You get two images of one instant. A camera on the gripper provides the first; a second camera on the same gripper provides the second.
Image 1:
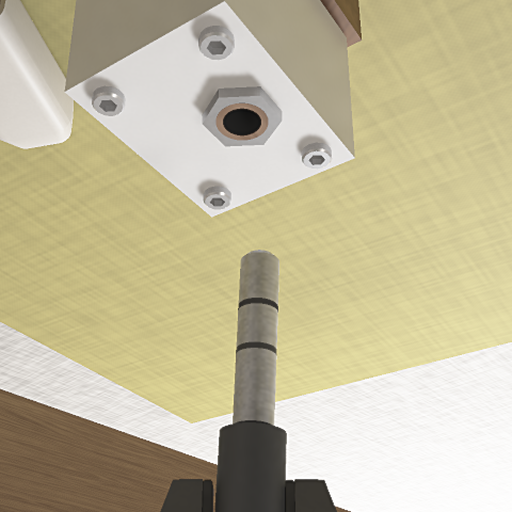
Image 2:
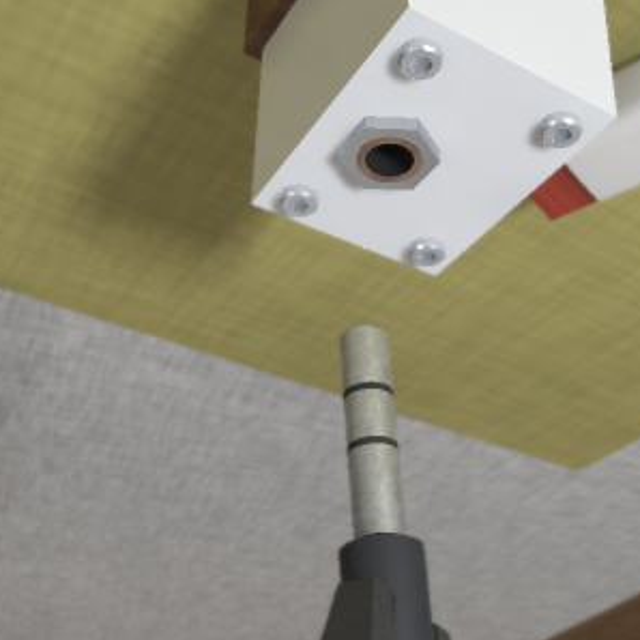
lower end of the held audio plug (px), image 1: [260, 256]
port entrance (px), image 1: [242, 122]
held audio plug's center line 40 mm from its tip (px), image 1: [250, 498]
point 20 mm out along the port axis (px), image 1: [241, 212]
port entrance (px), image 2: [389, 160]
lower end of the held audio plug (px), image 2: [362, 333]
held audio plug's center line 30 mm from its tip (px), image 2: [381, 550]
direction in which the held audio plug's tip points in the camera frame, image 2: [-0.09, -0.90, 0.42]
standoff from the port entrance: 0.0305 m
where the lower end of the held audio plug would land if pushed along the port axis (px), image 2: [365, 151]
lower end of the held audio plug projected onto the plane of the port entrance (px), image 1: [259, 113]

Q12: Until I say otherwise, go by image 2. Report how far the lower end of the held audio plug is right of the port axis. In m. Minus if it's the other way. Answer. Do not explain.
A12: -0.0034

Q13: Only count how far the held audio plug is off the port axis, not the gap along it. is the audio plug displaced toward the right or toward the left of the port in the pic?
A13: toward the left

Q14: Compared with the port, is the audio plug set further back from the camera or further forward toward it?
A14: Further forward
